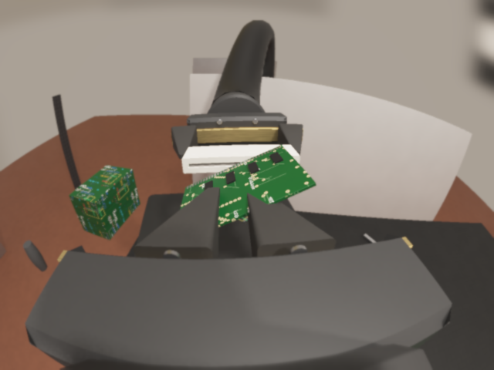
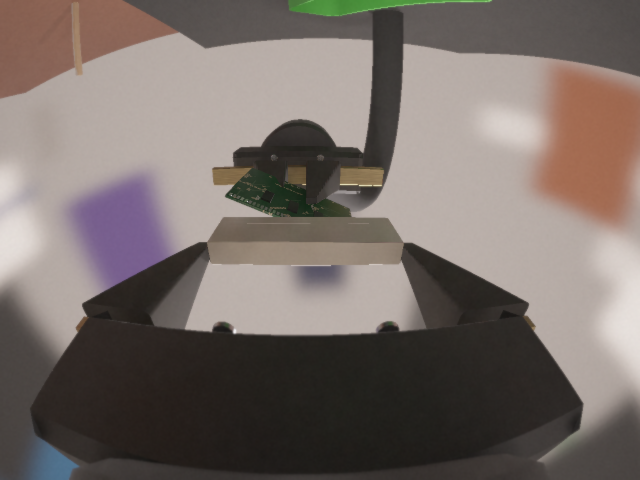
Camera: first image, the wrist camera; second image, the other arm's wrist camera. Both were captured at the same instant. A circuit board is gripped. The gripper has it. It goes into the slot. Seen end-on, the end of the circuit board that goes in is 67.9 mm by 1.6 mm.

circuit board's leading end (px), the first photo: (232, 166)
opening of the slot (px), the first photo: (241, 163)
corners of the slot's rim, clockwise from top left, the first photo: (189, 164), (292, 161), (292, 164), (189, 167)
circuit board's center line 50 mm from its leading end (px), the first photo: (241, 211)
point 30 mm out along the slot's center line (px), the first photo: (244, 185)
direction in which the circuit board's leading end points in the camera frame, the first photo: [-0.13, -0.46, 0.88]
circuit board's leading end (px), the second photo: (292, 223)
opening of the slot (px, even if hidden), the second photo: (305, 227)
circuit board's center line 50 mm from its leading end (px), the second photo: (300, 190)
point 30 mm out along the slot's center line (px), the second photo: (305, 204)
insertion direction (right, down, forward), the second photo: [0.04, 0.46, -0.88]
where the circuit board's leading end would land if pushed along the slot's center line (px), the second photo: (292, 225)
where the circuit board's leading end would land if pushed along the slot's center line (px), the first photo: (232, 165)

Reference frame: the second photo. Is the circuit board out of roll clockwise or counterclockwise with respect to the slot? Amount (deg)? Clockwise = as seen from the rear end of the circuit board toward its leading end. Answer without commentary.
counterclockwise, 23°

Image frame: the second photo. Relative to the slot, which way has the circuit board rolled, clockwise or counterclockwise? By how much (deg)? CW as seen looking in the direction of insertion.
counterclockwise, 23°

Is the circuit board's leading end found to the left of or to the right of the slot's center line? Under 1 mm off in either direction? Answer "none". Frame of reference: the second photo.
left

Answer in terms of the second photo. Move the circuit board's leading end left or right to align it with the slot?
right

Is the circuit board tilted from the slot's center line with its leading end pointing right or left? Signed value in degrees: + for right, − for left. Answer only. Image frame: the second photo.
-3

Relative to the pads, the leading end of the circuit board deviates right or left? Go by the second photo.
left

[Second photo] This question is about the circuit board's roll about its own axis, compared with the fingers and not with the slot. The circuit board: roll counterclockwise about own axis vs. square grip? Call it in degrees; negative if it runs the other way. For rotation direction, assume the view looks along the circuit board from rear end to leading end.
23

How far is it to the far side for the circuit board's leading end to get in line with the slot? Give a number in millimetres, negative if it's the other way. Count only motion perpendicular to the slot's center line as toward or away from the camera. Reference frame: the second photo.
1

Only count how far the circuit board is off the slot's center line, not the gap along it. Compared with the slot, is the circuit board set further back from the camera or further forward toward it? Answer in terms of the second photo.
Further forward
